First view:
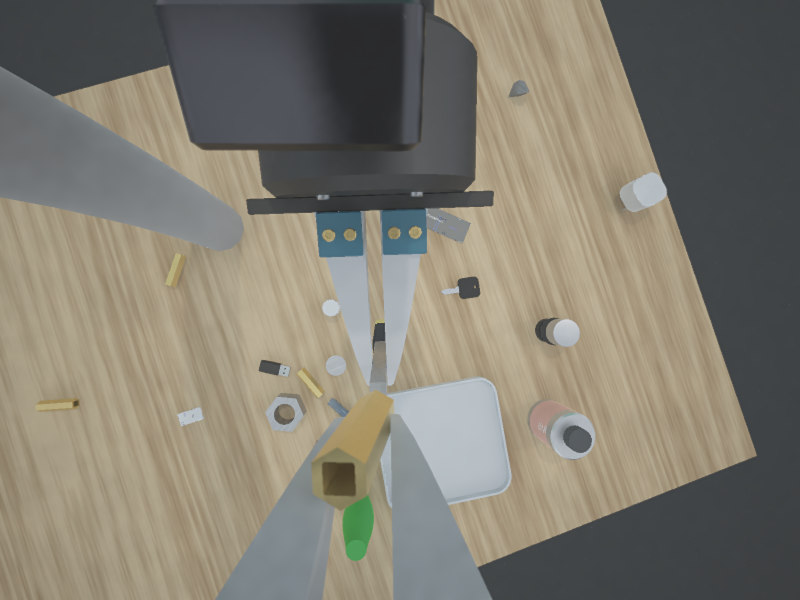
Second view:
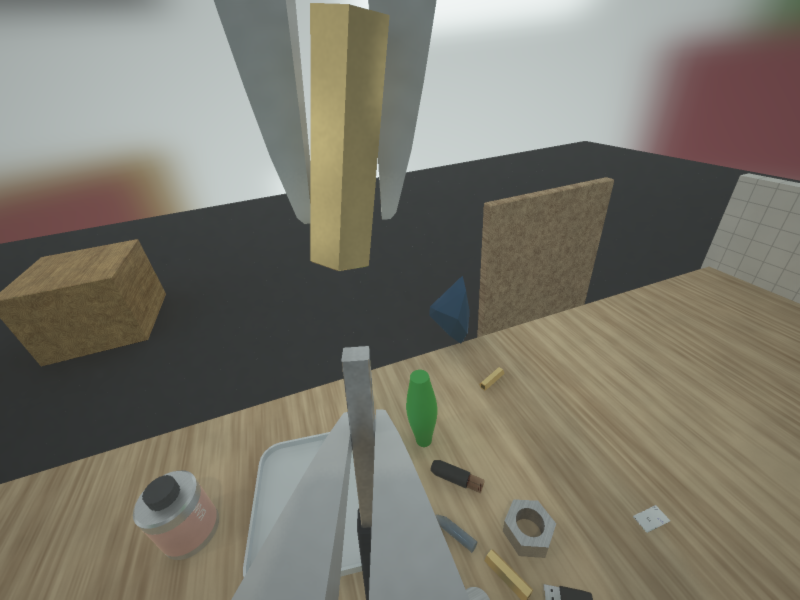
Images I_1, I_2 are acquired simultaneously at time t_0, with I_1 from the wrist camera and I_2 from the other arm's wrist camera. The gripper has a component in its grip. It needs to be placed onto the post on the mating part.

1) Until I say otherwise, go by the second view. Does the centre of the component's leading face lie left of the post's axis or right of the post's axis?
left

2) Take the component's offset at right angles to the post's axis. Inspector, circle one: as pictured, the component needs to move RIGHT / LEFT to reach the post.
Right

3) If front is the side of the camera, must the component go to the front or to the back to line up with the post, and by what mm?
To the back, 4.4 mm.

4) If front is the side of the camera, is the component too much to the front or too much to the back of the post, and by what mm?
Too much to the front, 4.4 mm.

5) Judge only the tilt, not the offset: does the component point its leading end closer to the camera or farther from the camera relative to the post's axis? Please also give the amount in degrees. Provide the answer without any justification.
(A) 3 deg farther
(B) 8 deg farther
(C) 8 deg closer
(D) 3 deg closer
B

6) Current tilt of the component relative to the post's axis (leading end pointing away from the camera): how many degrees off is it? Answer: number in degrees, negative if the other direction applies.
8

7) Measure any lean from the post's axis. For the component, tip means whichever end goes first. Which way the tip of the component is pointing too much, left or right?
It points too much to the left.
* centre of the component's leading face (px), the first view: (376, 409)
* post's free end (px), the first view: (378, 390)
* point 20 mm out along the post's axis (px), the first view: (376, 415)
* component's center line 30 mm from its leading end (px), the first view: (351, 456)
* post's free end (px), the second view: (355, 353)
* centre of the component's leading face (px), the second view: (341, 258)
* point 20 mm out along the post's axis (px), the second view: (347, 274)
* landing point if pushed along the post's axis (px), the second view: (352, 364)
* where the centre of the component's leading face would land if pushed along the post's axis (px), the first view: (378, 378)

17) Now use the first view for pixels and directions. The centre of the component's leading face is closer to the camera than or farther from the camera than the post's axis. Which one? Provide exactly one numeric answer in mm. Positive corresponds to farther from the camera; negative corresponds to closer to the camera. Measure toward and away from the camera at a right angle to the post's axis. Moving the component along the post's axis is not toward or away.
-4.5

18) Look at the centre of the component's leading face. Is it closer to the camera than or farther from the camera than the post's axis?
closer
